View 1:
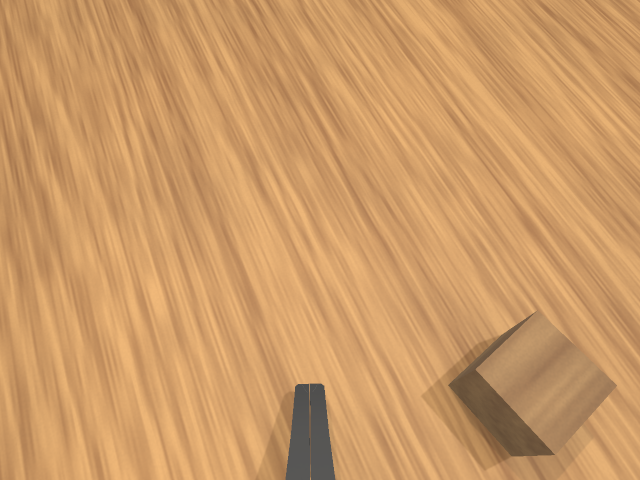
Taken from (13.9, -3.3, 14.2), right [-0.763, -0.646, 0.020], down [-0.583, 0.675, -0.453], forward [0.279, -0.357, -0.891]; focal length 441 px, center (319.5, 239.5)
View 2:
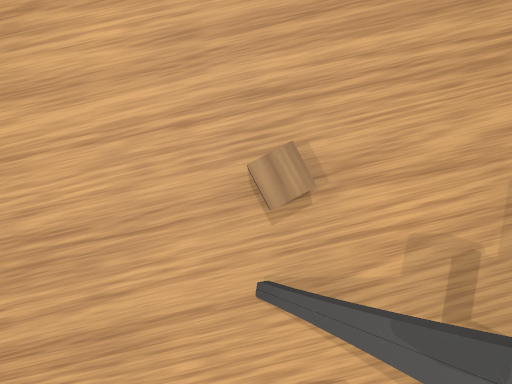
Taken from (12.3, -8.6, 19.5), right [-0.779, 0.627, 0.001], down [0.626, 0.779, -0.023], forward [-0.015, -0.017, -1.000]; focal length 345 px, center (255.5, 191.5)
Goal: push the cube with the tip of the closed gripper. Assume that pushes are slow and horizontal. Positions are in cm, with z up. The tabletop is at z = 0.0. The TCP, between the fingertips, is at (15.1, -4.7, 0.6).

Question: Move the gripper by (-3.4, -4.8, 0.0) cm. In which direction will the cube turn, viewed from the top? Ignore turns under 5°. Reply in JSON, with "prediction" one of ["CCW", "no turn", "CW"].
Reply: {"prediction": "CW"}
